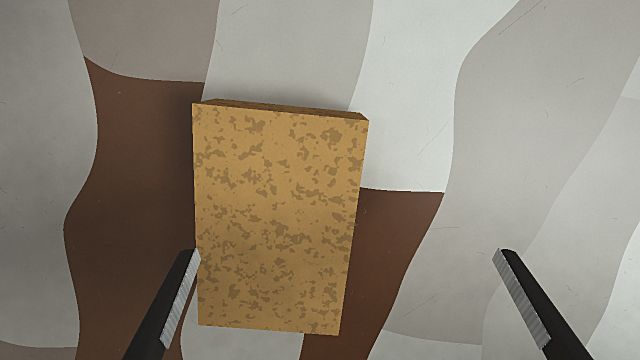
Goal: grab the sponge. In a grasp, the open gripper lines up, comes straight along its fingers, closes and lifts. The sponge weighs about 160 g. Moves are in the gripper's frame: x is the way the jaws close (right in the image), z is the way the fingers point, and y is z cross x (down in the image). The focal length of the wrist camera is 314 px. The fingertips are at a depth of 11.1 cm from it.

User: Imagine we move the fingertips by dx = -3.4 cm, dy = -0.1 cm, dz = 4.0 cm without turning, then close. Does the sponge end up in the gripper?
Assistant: Yes.
